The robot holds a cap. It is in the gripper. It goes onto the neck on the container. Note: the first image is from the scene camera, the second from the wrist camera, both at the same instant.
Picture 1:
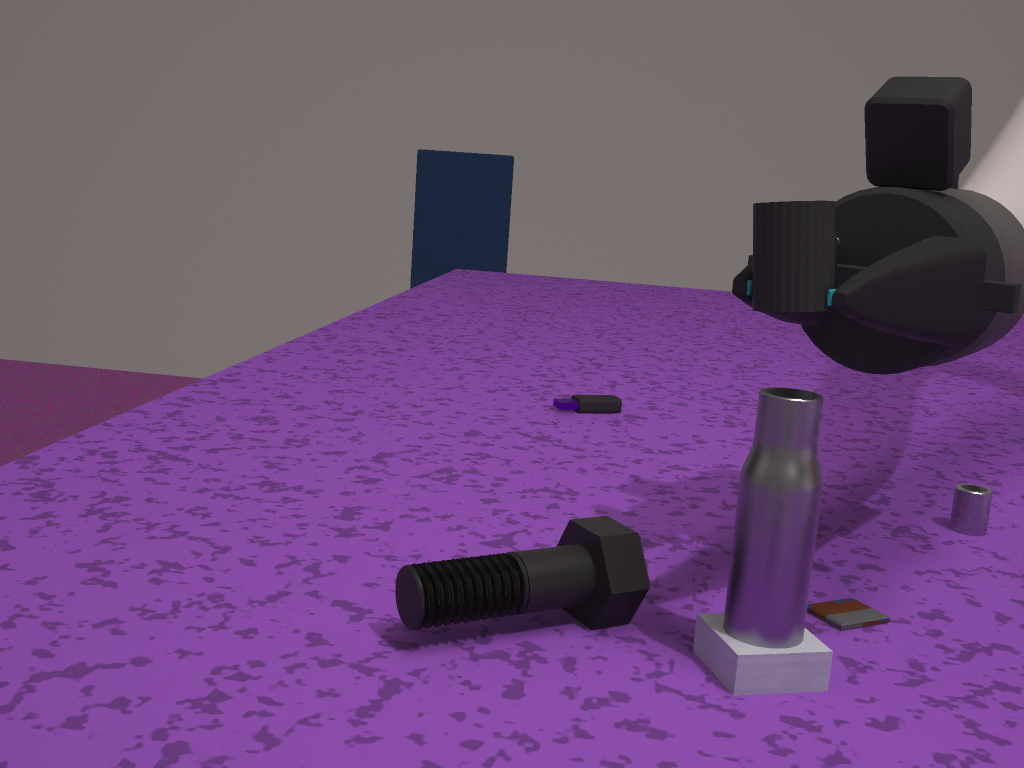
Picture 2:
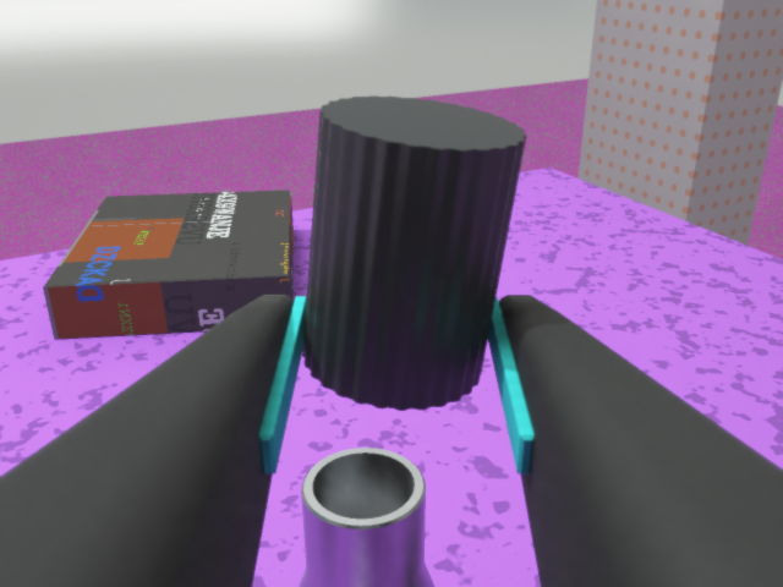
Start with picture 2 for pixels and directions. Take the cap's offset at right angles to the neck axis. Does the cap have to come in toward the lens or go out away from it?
out
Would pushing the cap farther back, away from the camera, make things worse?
No
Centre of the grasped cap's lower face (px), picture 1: (792, 309)
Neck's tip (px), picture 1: (791, 393)
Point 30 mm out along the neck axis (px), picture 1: (804, 288)
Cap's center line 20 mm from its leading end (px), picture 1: (793, 239)
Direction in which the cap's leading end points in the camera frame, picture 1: [0.02, 0.99, 0.12]
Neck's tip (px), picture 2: (363, 483)
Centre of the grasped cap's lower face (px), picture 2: (392, 359)
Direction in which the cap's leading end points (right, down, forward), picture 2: [-0.11, 0.89, 0.44]
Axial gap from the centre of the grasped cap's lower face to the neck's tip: 23.3 mm
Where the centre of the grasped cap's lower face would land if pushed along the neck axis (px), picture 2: (392, 503)
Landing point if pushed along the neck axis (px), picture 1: (783, 389)
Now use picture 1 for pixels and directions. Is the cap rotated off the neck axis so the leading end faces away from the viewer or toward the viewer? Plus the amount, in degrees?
2.6° toward
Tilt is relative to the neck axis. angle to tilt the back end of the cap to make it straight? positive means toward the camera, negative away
+2.6°
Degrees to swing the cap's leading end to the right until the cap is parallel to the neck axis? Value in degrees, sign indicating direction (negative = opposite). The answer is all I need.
-6.1
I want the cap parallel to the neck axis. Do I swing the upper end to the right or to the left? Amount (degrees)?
6.1° right
